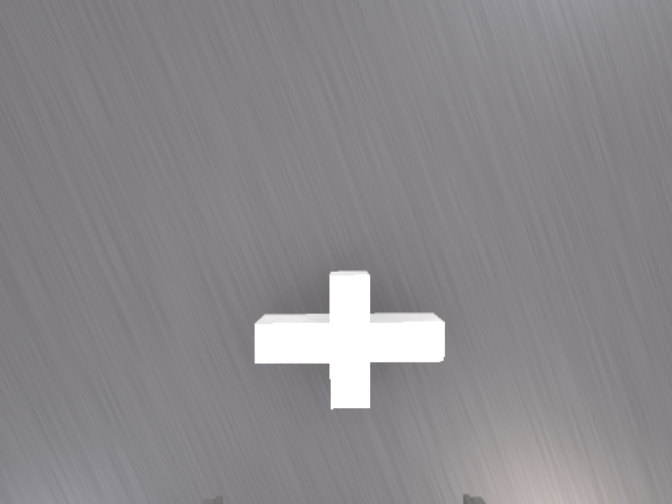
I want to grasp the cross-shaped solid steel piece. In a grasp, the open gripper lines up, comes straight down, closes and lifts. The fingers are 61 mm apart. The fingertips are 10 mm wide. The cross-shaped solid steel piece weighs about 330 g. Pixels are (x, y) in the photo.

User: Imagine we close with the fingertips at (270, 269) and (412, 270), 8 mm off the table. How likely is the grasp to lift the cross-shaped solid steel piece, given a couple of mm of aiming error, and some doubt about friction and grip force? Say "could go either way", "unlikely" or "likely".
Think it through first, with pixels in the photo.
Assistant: Way in: clear.
The fingers overlap it by 15 mm from their tips.
Width at the pads: 15 mm
Once gripped, the pads press on it head-on.
Weight: about 330 g
Center of mass: (349, 336), 26 mm horizontally from the middle of where it's gripped
The pads can hold that.
Answer: likely
